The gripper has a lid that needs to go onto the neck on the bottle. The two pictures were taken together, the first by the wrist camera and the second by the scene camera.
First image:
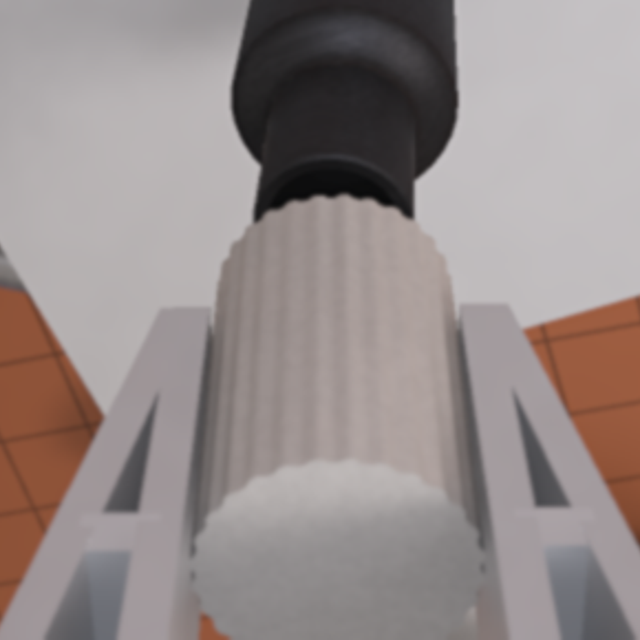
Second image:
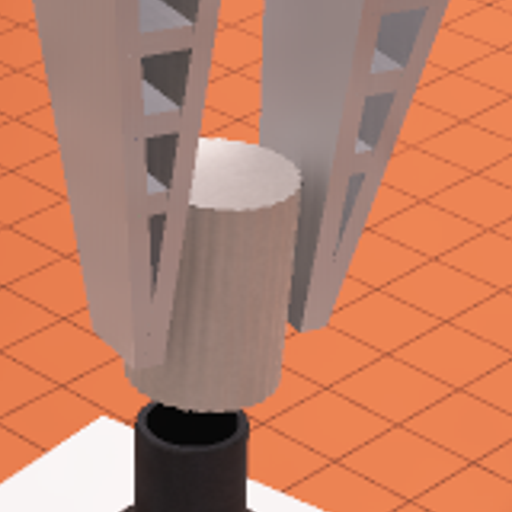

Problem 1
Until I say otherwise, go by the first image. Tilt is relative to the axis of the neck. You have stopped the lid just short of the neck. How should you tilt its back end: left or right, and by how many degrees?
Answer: Left, 4°
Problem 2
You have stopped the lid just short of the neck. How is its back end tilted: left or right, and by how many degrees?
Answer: Right, 4°
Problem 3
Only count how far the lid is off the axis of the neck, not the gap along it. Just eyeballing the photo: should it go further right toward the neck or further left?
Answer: It should go further left.
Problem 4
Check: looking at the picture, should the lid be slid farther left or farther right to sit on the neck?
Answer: Farther left
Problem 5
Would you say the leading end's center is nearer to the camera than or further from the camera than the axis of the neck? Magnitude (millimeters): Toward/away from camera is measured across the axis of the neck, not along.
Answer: Further, 1.0 mm
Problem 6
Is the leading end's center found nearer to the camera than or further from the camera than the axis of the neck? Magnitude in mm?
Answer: Further, 1.0 mm
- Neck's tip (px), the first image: (333, 224)
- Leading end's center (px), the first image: (334, 292)
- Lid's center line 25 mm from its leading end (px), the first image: (337, 540)
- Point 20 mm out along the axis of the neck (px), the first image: (318, 390)
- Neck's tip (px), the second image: (192, 421)
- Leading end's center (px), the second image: (201, 372)
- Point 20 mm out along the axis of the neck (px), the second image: (196, 283)
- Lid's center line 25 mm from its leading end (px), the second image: (218, 192)
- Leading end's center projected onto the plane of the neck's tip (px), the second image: (200, 424)
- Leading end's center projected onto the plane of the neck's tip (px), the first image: (339, 234)
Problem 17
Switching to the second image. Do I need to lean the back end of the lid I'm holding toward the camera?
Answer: Yes.
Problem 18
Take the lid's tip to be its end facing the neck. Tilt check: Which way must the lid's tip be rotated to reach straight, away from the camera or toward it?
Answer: The tip must be rotated 2° away from the camera.
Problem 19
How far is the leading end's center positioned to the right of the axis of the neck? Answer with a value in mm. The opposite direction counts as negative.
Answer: +1.0
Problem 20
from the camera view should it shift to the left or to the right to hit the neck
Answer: to the left
